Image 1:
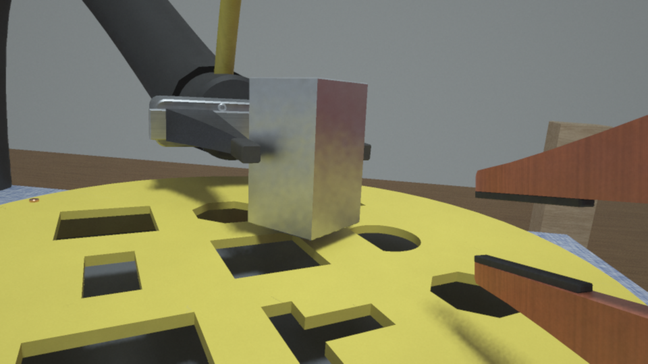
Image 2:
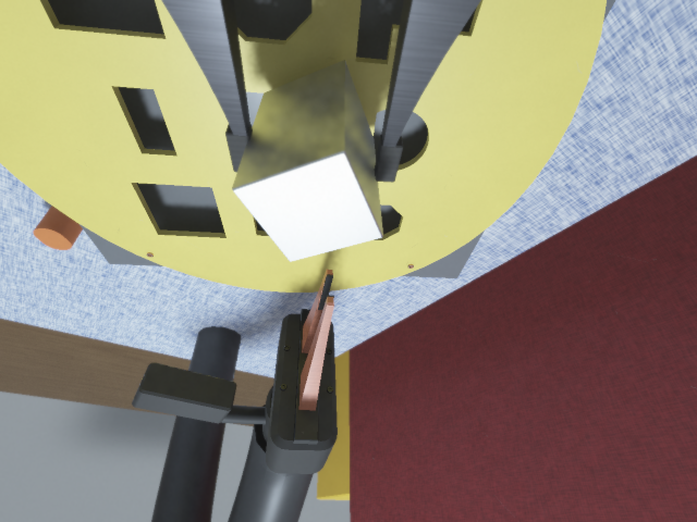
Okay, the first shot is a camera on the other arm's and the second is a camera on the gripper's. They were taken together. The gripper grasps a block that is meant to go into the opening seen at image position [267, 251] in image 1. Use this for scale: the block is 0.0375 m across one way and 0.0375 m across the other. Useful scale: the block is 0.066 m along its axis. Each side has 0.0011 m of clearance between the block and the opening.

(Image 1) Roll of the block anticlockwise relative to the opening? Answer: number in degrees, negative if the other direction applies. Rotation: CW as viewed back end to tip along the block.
26
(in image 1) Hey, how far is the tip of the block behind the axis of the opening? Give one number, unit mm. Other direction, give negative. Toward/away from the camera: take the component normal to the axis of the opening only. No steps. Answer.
22.5
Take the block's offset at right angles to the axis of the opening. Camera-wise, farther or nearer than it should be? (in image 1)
Farther
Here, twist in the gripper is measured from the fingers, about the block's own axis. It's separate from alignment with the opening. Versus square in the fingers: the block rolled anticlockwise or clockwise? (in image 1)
anticlockwise
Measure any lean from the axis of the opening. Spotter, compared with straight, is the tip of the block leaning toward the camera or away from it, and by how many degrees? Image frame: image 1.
Toward the camera, 2°
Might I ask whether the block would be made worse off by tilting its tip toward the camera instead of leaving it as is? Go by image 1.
Yes
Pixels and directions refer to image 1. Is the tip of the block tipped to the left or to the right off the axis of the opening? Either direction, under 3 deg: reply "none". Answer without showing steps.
none
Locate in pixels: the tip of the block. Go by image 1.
(304, 223)
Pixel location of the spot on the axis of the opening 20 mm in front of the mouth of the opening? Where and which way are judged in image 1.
(269, 206)
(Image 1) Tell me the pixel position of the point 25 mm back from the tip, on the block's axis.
(306, 171)
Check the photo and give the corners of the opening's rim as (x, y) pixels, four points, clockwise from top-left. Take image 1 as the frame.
(209, 240), (292, 231), (331, 264), (234, 278)
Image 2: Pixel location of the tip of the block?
(321, 116)
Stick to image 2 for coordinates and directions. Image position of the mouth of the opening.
(273, 133)
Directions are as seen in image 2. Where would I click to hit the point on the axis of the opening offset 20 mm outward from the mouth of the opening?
(268, 158)
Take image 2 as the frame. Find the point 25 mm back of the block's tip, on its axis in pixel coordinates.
(319, 147)
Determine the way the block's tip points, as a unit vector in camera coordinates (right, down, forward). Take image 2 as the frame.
[-0.02, -0.76, 0.65]
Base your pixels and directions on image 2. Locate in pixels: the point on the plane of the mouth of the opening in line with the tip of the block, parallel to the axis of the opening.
(322, 109)
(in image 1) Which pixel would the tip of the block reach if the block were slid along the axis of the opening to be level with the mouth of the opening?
(304, 234)
